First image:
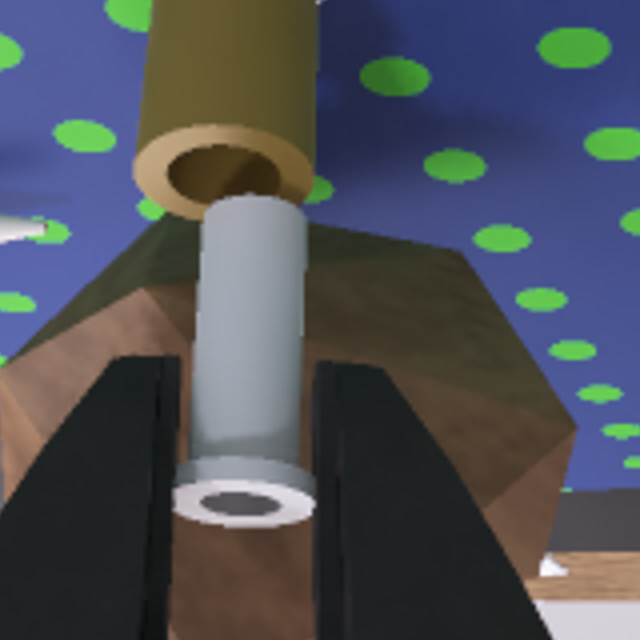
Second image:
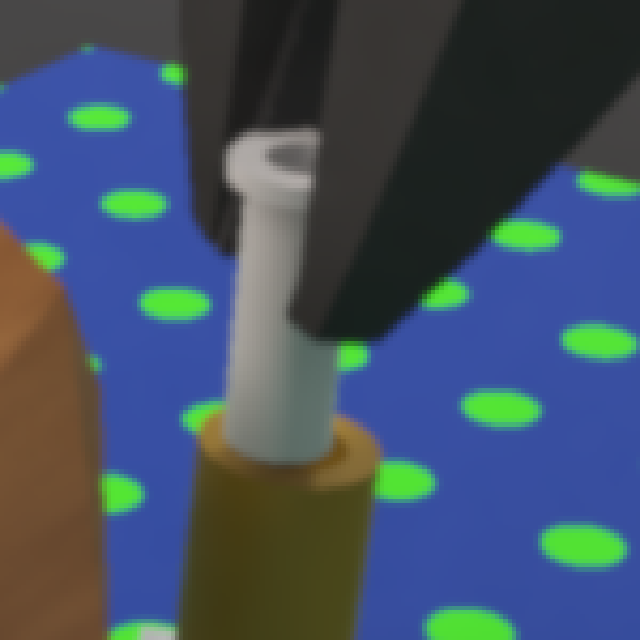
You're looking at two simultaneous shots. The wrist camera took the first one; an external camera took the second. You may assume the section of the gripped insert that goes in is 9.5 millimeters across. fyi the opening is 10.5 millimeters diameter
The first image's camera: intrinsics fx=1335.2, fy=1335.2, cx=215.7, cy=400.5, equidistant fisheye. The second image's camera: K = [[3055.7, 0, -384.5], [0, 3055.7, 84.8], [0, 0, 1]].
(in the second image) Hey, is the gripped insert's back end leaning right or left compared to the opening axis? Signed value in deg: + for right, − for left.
-1
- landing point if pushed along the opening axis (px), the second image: [274, 463]
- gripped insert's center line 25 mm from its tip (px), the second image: [302, 183]
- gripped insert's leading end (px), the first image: [254, 221]
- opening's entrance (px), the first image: [224, 177]
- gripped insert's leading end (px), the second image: [277, 437]
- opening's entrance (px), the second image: [289, 443]

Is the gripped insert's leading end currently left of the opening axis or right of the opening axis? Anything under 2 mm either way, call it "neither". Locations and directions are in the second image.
neither

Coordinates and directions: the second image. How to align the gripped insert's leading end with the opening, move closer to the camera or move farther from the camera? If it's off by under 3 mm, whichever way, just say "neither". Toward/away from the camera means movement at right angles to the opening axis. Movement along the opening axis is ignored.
farther

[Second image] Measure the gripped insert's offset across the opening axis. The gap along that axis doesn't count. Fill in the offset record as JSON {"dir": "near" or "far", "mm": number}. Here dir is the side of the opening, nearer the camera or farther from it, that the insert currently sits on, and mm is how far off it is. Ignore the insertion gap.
{"dir": "near", "mm": 4}
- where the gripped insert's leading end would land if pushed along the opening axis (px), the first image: [256, 197]
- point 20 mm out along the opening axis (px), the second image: [314, 244]
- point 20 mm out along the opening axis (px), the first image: [211, 376]
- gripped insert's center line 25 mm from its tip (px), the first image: [242, 478]
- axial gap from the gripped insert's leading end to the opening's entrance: 3 mm
